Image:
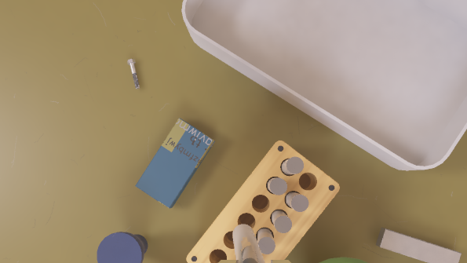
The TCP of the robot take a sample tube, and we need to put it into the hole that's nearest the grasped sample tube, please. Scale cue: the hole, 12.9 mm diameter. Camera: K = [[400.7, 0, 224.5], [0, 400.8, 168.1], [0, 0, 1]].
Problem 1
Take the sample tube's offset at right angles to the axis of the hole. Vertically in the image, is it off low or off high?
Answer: High
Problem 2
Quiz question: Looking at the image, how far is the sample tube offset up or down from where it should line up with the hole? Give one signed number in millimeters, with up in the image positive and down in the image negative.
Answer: +3.1 mm
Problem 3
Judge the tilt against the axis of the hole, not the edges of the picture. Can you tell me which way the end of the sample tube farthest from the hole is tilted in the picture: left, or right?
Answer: Right
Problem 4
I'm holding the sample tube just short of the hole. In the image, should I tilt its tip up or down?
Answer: Down
